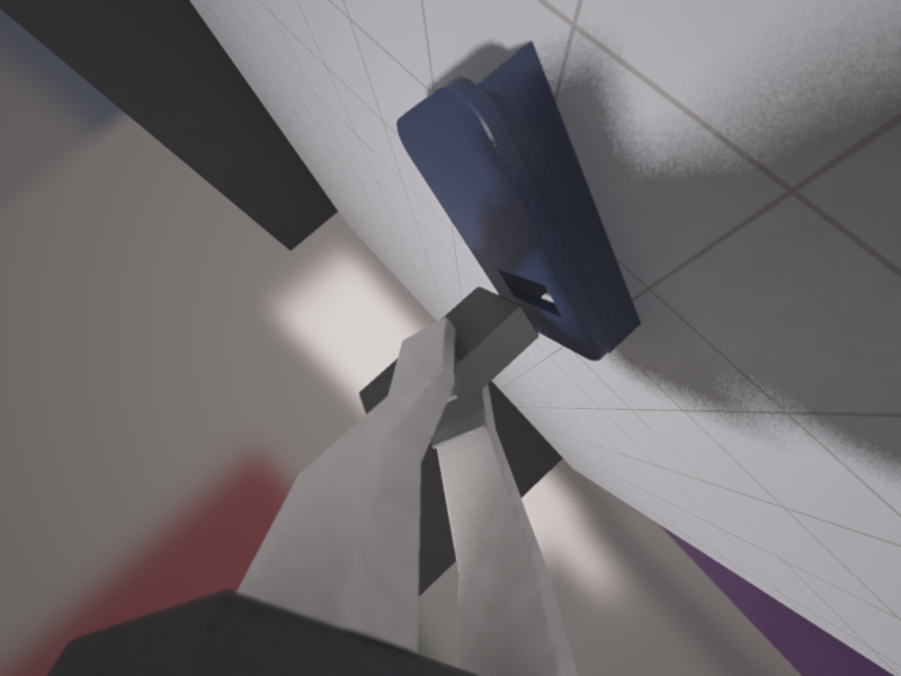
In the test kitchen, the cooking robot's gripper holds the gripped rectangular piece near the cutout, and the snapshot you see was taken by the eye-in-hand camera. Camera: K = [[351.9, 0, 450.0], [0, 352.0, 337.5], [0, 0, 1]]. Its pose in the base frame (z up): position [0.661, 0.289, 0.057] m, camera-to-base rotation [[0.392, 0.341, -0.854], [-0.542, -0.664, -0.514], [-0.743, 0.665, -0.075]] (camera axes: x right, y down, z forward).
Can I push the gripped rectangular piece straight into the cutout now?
Yes. It's lined up and straight, so push it straight in.
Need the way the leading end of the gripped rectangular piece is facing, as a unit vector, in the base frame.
[0.00, 0.00, -1.00]
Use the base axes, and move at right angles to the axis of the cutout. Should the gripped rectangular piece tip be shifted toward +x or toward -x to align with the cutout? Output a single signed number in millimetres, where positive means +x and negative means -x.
+0.1
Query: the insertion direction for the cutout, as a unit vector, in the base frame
[0.00, 0.00, -1.00]
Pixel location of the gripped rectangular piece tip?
(508, 308)
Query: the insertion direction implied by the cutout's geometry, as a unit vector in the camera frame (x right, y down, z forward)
[0.74, -0.67, 0.08]
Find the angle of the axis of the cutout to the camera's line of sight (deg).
72°
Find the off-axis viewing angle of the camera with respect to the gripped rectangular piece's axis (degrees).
75°
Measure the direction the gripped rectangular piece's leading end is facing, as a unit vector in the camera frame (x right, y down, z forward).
[0.74, -0.67, 0.08]
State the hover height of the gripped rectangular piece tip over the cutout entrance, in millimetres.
8.6 mm
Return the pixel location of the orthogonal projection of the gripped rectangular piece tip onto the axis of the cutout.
(508, 308)
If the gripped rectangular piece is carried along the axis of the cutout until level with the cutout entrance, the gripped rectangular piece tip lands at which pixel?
(526, 291)
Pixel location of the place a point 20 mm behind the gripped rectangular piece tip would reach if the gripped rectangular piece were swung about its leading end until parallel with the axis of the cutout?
(463, 348)
